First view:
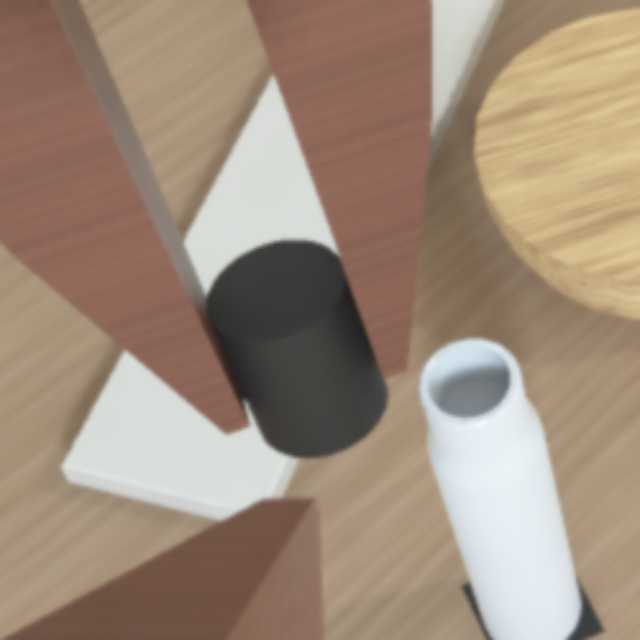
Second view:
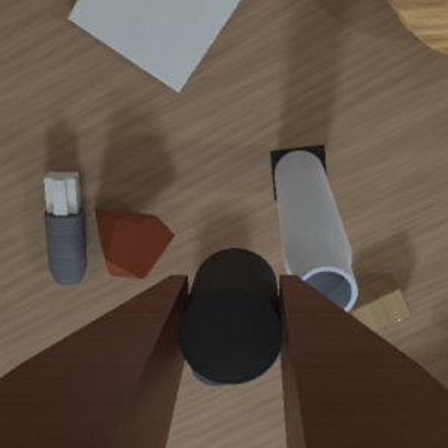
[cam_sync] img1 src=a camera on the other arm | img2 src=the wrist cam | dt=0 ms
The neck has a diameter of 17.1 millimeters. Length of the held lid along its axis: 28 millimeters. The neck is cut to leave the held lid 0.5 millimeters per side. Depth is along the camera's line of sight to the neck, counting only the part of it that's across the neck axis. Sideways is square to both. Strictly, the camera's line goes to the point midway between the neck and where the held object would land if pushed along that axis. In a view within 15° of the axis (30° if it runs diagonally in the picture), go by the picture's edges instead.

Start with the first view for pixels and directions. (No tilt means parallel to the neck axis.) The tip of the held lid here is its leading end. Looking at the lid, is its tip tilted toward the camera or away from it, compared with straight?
toward
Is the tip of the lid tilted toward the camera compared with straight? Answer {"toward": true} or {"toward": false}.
{"toward": true}
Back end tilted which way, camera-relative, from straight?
Away from the camera.
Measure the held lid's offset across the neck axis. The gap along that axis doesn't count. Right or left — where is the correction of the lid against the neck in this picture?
Right
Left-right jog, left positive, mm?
-24 mm
